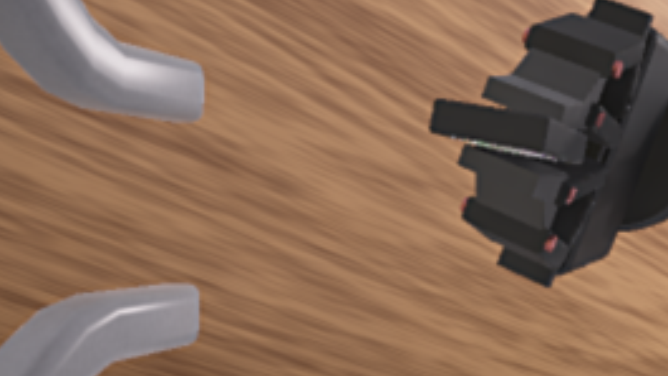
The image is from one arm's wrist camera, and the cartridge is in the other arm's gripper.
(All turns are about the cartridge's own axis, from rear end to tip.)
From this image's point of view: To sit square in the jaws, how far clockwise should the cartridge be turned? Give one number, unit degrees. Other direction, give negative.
12

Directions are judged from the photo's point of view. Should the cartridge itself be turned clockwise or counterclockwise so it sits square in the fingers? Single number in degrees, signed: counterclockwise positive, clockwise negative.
-12
